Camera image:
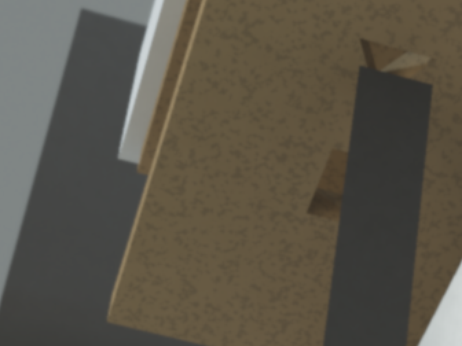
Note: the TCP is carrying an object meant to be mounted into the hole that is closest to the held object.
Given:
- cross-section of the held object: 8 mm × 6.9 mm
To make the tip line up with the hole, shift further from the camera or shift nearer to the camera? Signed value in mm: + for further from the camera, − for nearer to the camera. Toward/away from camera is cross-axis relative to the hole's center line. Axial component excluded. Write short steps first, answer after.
Tip at (389, 87), hole at (390, 66)
Gap along the axis ≈ 3.5 mm
Pushed straight in, it lands at (390, 66)
Its miss has a component of 0.0 px further from the camera
Scale that way ≈ 7.57 px/mm
Offset = 0.0 / 7.57 = 0.0 mm
=> 0.0
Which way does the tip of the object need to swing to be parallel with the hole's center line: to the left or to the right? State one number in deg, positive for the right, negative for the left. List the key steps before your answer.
Tip at (389, 87)
20 mm back along its center line: (370, 251)
If it were straight, that would be at (384, 219)
The difference has a component of 12.7 px to the left
At about 10.38 px/mm, that's 12.7 / 10.38 = 1.2 mm
Its rear end leans asin(1.2 / 20) = 3° that way, so its tip points to the right
=> -3
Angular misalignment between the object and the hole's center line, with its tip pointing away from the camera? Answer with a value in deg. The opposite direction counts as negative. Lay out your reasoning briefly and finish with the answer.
Tip at (389, 87)
20 mm back along its center line: (370, 251)
If it were straight, that would be at (384, 219)
The difference has a component of 38.2 px further from the camera
At about 7.49 px/mm, that's 38.2 / 7.49 = 5.1 mm
Its rear end leans asin(5.1 / 20) = 15° that way, so its tip points nearer to the camera
=> -15
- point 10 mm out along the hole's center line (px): (387, 127)
